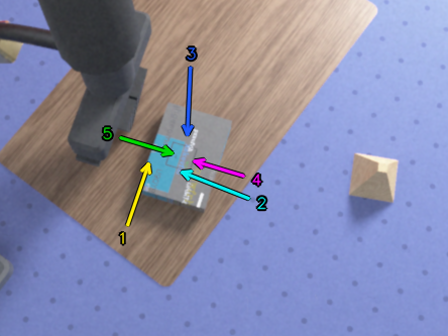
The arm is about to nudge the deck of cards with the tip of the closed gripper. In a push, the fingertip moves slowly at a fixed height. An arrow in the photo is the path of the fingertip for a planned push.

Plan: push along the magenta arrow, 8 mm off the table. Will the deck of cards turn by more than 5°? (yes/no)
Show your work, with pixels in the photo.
The push goes from [243, 175] to [195, 161].
In the photo, it goes mostly left.
The center of mass is at [186, 157].
The push's line passes through the center of mass.
Pushing left, through the center of mass, slides it with almost no turn.
Answer: no
